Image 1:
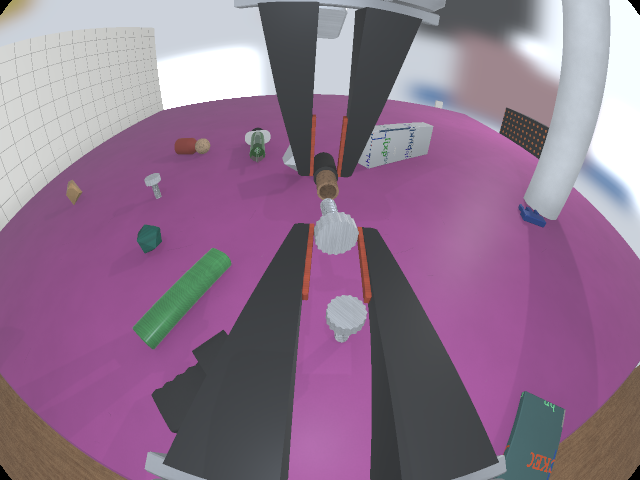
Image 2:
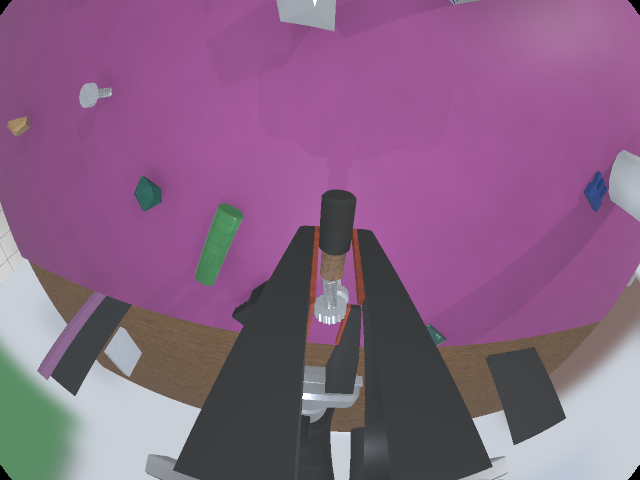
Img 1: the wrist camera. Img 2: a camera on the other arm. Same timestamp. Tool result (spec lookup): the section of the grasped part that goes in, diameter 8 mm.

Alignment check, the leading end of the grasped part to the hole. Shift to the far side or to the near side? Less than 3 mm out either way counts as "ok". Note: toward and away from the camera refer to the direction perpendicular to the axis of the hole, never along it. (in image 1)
Near side

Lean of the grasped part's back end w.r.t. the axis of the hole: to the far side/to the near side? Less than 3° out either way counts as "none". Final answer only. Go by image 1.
none
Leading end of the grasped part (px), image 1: (327, 204)
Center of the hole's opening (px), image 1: (327, 191)
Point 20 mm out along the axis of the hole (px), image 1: (331, 213)
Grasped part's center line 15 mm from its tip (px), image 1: (332, 222)
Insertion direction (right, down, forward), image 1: [-0.05, -0.66, 0.75]
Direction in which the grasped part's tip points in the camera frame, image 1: [-0.13, -0.66, 0.74]
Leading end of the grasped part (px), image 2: (329, 278)
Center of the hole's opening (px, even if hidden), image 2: (331, 273)
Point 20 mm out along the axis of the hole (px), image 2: (328, 301)
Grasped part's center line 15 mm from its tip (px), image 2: (330, 298)
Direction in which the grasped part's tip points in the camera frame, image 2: [-0.03, -0.85, -0.53]
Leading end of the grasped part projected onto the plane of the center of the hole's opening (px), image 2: (330, 268)
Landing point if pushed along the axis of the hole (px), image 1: (326, 198)

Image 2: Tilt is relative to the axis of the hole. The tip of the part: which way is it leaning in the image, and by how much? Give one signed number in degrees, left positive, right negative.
5°

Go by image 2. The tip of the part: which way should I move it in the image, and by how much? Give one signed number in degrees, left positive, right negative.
-5°

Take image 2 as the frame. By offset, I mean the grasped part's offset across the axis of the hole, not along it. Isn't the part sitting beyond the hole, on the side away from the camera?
Yes

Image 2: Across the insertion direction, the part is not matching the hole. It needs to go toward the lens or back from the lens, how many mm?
Toward the lens, 3.8 mm.
